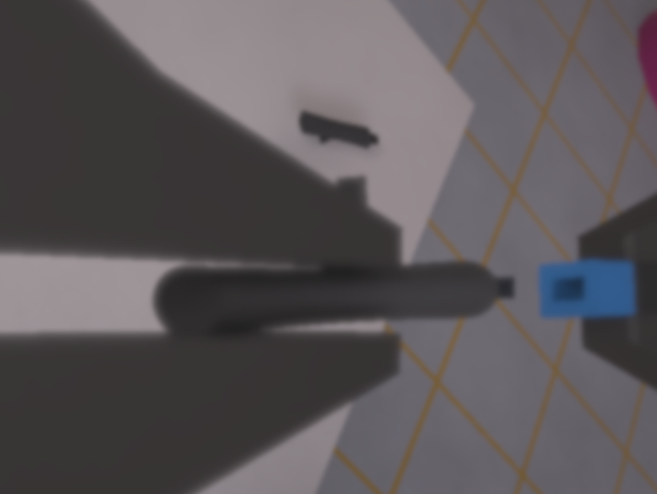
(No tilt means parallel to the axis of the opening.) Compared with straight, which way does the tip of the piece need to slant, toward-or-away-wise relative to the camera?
Away from the camera
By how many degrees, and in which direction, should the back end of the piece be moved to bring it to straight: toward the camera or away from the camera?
3°, toward the camera
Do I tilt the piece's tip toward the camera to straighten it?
No.
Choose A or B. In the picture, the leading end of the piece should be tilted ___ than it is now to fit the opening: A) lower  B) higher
A
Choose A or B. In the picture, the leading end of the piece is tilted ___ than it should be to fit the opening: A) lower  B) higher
B
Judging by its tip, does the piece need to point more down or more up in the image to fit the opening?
down
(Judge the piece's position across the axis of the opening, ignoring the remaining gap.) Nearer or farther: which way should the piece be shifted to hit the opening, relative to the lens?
Nearer
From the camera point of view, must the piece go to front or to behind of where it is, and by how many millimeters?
To front, 3 mm
